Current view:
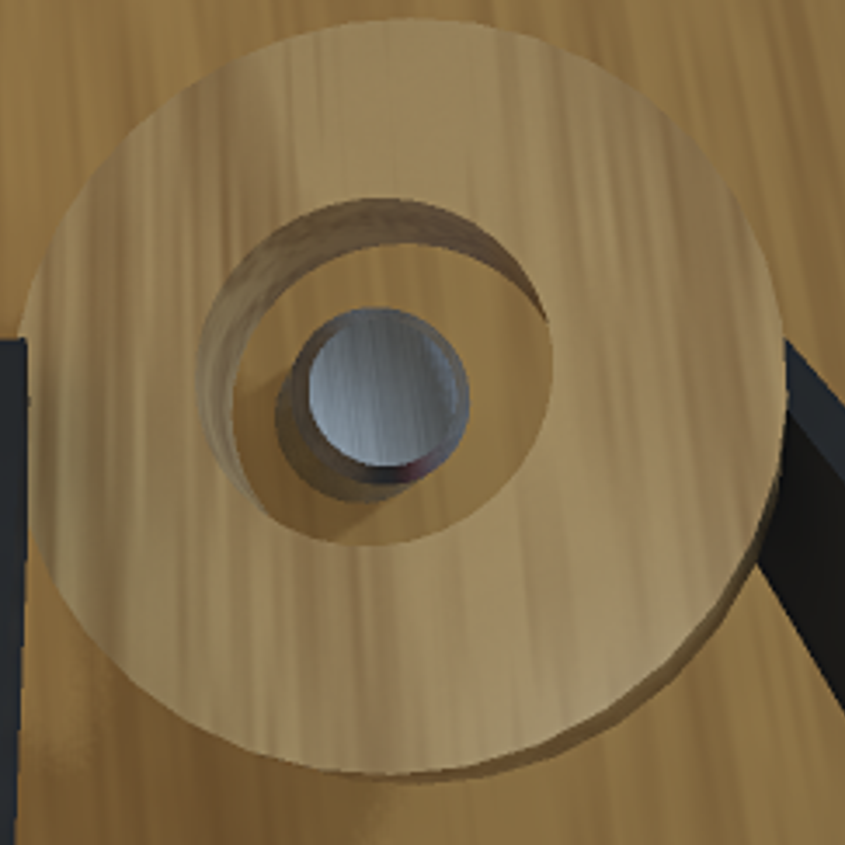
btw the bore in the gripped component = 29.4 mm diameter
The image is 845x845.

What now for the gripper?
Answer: Swing the gripped component's back end 20 deg to the right and 6 deg toward the bottom of the picture, pivoting on its leading end. Then guide it straight on.

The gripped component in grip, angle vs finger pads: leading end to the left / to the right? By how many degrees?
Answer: right, 20 deg
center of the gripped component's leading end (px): [394, 402]
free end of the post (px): [382, 391]
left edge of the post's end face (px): [308, 392]
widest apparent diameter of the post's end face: 151 px
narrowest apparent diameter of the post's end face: 142 px
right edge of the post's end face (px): [456, 391]
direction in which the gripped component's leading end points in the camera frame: [0.35, 0.37, 0.86]
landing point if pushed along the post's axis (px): [364, 432]
